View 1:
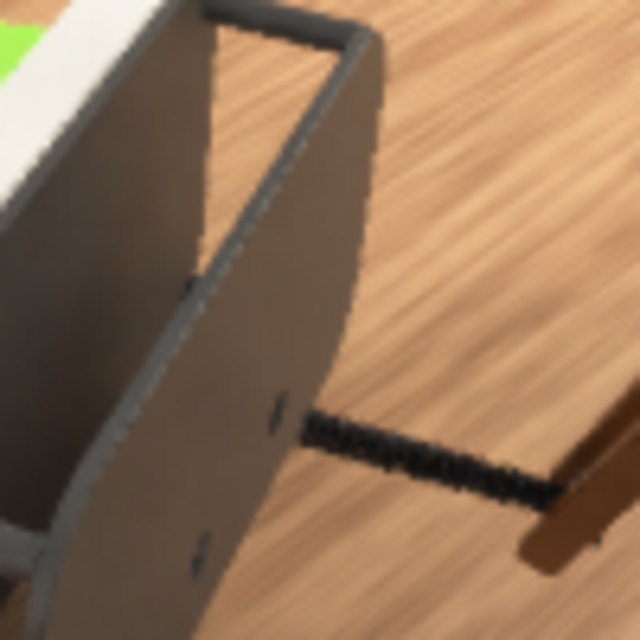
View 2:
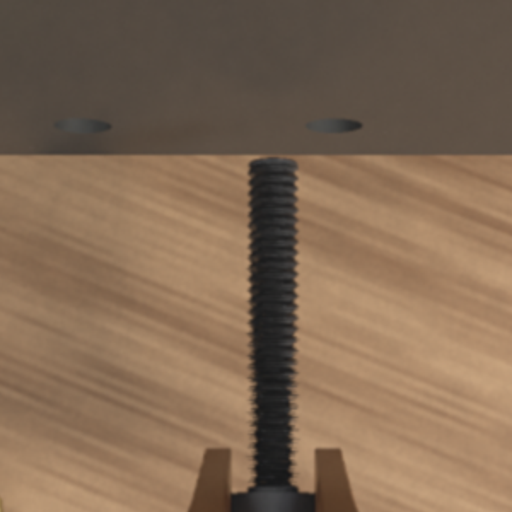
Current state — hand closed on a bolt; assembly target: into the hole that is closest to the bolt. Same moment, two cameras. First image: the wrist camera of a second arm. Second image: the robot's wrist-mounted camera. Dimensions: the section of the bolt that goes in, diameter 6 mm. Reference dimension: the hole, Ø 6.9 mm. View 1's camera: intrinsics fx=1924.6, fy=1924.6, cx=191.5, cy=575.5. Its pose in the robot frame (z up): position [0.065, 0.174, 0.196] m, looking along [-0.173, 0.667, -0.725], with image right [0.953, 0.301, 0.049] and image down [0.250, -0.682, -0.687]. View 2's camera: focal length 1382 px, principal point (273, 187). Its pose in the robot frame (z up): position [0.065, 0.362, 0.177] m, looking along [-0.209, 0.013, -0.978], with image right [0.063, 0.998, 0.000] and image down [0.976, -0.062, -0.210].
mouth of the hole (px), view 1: (276, 415)
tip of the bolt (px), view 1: (304, 426)
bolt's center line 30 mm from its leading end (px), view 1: (520, 489)
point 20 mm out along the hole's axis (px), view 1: (413, 455)
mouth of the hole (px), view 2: (334, 125)
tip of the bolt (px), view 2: (273, 162)
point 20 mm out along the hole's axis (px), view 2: (335, 292)
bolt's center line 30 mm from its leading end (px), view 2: (273, 428)
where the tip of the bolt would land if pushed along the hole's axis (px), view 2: (273, 112)
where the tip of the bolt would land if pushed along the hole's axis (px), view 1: (262, 413)
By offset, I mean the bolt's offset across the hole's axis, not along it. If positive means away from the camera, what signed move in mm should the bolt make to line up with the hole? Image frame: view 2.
+6 mm
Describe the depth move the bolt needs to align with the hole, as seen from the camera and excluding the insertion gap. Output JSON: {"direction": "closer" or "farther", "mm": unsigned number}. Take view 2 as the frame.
{"direction": "farther", "mm": 6}
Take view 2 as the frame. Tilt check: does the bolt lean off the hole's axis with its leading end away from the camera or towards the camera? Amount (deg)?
0°
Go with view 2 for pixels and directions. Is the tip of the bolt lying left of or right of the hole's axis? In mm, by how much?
left, 7 mm
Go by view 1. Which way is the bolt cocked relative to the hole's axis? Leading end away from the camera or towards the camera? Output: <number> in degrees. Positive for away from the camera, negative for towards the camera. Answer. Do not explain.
0
